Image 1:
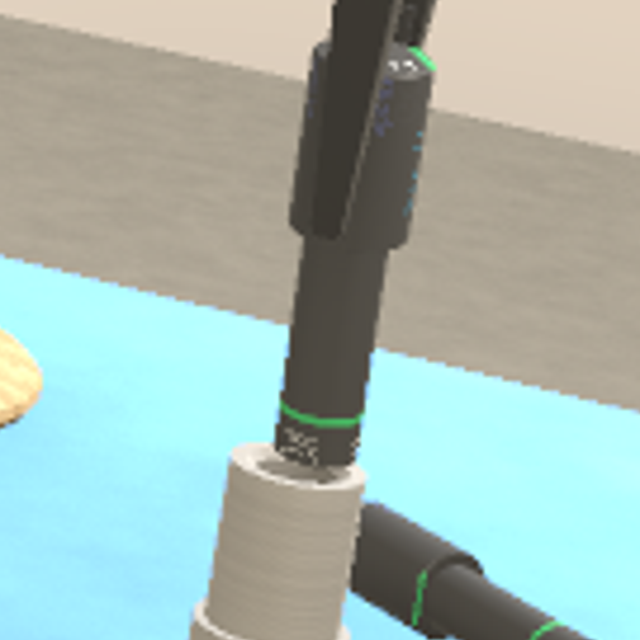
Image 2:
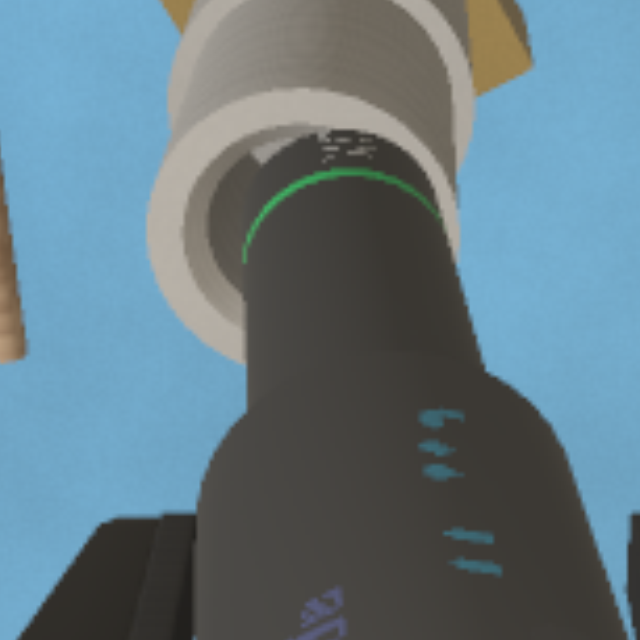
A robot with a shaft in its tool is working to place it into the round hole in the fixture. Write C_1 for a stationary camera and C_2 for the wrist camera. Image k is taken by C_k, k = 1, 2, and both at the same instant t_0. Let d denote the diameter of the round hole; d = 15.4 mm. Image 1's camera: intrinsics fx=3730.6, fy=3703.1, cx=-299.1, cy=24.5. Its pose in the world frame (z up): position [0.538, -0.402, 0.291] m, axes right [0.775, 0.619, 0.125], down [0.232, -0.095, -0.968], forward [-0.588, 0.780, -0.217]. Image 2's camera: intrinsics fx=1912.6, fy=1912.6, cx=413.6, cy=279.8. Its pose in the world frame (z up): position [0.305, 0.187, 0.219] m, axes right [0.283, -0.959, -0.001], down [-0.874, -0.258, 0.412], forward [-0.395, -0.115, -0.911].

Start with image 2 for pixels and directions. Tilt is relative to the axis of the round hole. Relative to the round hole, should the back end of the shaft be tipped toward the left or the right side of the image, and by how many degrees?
Toward the left side, 6 degrees
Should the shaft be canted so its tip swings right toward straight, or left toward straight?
Right
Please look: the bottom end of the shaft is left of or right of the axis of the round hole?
right
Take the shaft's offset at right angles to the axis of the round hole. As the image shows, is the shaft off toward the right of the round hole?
Yes
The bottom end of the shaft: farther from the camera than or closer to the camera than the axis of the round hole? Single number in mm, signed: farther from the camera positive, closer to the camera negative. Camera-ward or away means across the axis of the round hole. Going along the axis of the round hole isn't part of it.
-3.4
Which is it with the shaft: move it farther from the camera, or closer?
Move it farther from the camera, 3.4 mm.
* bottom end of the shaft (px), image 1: (315, 450)
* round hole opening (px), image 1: (298, 464)
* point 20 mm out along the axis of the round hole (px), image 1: (316, 360)
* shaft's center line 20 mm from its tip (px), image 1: (330, 348)
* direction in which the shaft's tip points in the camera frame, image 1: [-0.09, 0.95, 0.30]
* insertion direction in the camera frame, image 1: [-0.12, 0.97, 0.22]
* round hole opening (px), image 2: (303, 237)
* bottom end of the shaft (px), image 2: (340, 222)
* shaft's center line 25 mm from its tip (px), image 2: (364, 374)
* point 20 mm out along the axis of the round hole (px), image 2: (287, 352)
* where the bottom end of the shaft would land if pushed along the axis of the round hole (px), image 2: (342, 201)
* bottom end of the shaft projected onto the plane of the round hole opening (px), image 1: (311, 473)
